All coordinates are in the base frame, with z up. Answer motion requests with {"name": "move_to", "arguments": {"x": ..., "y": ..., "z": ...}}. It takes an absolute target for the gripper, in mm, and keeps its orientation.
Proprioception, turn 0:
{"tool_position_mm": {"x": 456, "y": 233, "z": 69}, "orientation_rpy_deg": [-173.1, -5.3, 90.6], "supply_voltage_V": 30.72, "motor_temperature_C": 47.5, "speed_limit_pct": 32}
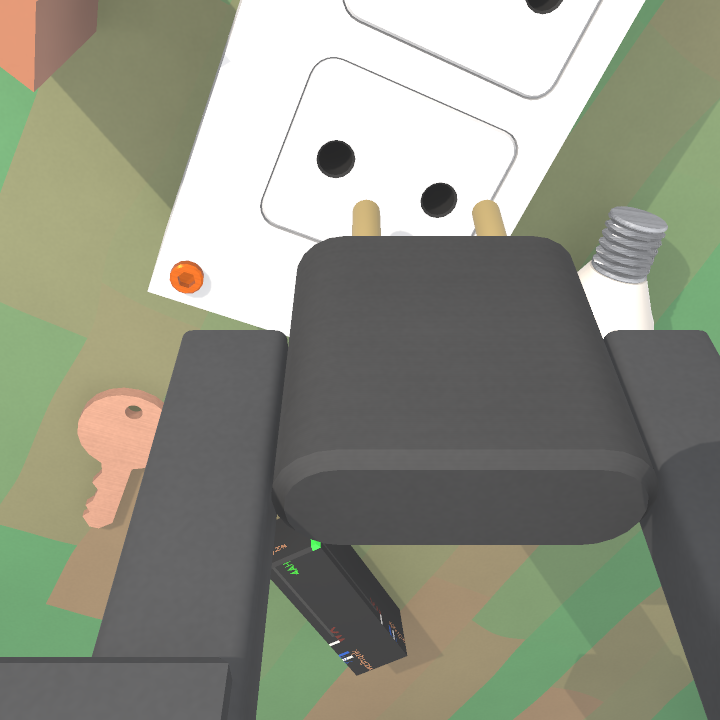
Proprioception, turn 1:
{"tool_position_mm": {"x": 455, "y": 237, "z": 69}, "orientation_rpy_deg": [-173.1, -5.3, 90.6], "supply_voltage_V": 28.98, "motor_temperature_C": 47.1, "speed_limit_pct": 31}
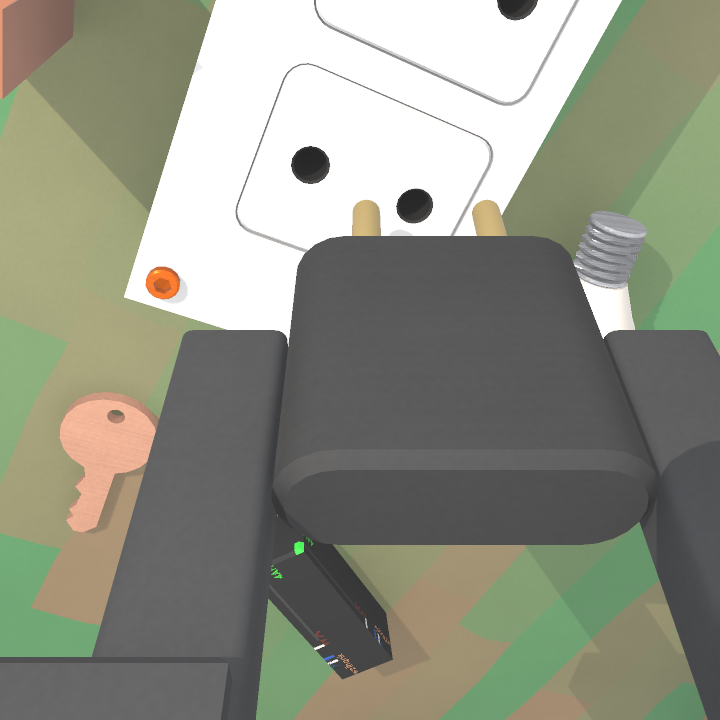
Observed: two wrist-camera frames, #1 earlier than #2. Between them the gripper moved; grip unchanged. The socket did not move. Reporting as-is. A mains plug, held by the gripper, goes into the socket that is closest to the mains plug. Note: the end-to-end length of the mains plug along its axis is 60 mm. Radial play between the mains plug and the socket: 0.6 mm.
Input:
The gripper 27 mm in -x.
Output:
{"name": "move_to", "arguments": {"x": 428, "y": 237, "z": 69}}
